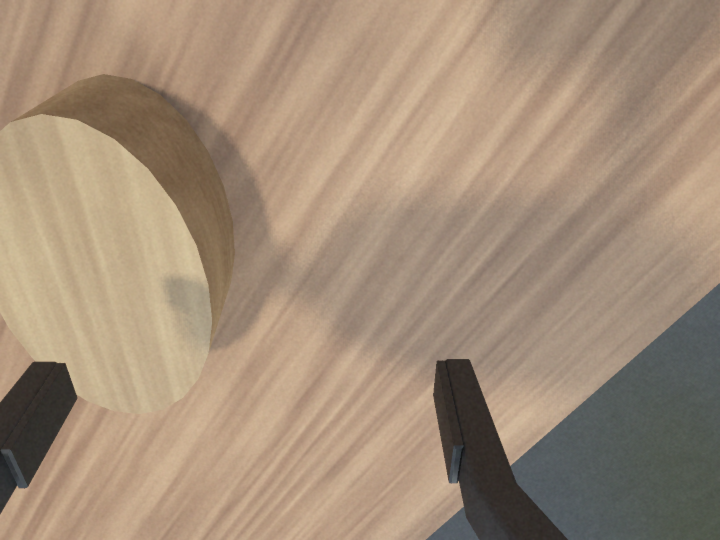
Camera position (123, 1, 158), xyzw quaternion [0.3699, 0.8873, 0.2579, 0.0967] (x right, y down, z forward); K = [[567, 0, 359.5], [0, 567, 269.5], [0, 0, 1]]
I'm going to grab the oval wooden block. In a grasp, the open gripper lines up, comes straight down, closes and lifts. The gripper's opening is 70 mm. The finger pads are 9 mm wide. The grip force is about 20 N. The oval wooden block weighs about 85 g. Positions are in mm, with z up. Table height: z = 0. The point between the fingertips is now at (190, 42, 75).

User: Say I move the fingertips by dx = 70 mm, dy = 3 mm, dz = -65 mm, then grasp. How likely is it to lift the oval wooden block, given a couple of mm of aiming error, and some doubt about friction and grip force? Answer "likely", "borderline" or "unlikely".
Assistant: unlikely

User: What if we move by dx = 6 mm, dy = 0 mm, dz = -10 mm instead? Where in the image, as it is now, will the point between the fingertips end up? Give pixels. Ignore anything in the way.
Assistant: (245, 360)

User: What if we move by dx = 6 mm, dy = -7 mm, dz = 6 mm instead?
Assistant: (200, 399)

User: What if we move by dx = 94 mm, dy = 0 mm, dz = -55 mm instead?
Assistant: (98, 415)

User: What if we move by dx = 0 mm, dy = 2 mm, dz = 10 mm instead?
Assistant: (256, 425)

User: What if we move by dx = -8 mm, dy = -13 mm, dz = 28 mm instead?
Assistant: (188, 436)

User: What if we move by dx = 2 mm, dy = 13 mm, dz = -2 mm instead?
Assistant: (299, 406)
